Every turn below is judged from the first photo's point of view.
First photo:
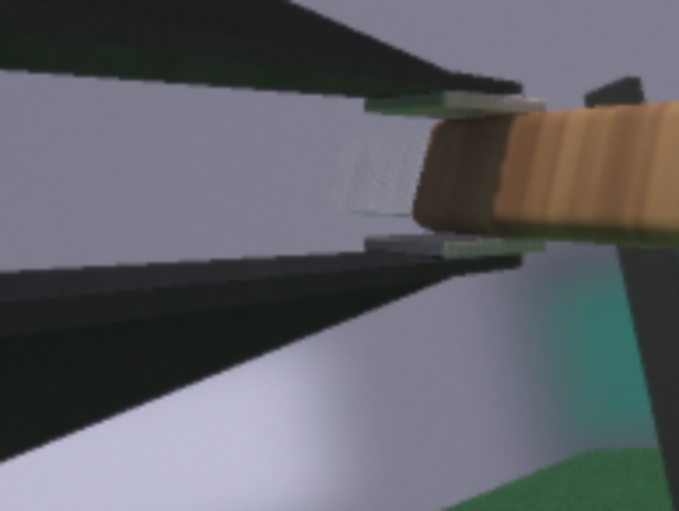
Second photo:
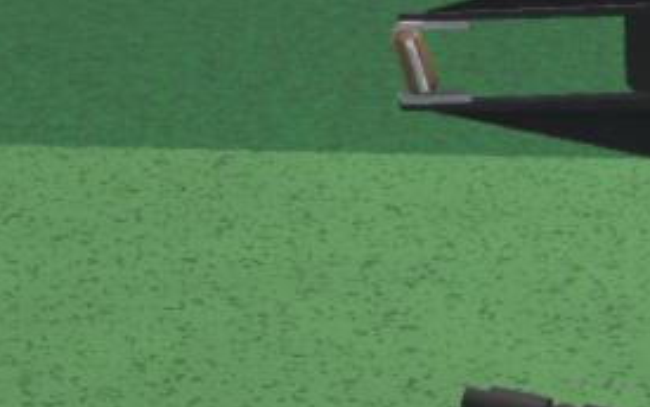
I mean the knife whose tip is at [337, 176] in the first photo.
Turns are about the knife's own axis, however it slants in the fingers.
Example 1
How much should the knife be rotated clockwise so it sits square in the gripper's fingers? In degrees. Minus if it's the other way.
-16
